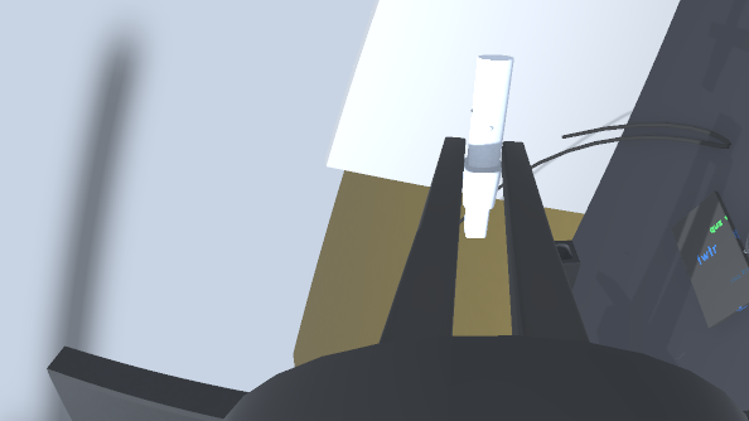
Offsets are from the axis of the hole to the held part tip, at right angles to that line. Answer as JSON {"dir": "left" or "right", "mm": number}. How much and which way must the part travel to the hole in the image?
{"dir": "right", "mm": 29.3}
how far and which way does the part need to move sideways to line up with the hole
29.3 mm right
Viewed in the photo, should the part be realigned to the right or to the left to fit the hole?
Right
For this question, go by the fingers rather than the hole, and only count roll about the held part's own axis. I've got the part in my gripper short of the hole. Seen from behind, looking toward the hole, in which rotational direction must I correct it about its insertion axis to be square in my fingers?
Clockwise
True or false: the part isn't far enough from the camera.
True
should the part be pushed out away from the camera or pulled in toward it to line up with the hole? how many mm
pushed out away from the camera, 8.2 mm
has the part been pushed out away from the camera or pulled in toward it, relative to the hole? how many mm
pulled in toward the camera, 8.2 mm
